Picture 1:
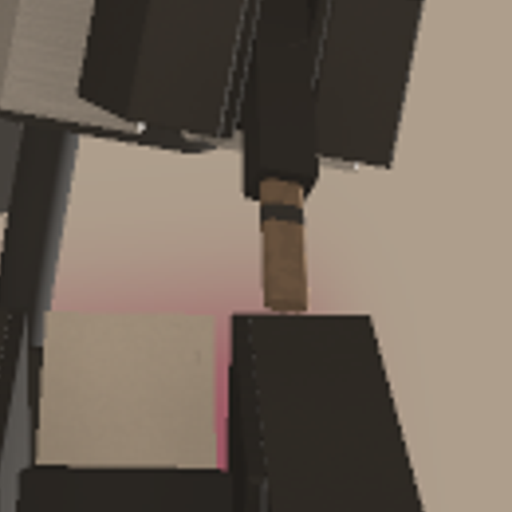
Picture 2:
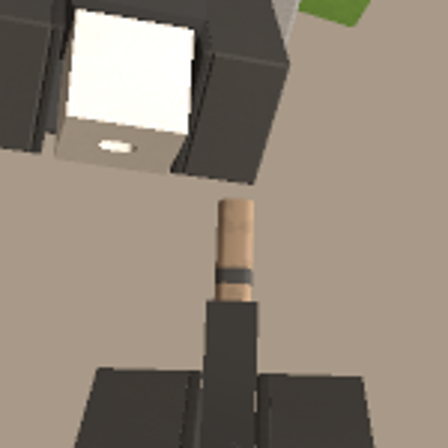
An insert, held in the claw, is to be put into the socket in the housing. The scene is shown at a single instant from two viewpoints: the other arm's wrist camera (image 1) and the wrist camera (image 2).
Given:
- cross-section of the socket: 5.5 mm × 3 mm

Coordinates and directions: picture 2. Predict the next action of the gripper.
Twist the insert 15 degrees clockwise, as seen from its tail end. Move the insert 18 mm left. Then push it straight in.

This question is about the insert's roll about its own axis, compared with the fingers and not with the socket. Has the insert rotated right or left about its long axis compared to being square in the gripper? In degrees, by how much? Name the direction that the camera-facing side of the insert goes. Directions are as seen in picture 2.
Hard to tell from this view: somewhere between 8 degrees left and 28 degrees right. A closer look or another angle would help.

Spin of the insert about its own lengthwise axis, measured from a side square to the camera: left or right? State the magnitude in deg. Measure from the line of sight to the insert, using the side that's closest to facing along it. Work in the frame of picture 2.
Can't tell exactly from this view: probably between 21 degrees left and 18 degrees right. A closer look or another angle would help.

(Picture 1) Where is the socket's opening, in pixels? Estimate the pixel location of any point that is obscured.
(130, 349)

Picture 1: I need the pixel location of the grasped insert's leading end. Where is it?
(286, 306)

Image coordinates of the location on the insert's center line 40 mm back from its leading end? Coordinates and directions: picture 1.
(274, 40)

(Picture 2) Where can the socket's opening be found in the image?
(118, 146)

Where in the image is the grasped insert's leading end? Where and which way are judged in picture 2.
(236, 202)

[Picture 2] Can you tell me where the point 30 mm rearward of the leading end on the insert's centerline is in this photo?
(229, 401)

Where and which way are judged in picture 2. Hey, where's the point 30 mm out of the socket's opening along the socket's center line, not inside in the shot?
(103, 340)

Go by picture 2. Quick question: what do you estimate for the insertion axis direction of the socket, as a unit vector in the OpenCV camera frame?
[0.03, -0.93, 0.37]

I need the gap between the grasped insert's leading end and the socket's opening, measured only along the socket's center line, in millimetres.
8 mm

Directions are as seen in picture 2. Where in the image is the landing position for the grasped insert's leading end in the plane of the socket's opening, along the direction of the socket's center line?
(238, 154)

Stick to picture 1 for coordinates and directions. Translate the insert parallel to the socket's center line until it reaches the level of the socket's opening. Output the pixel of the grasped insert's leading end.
(289, 367)
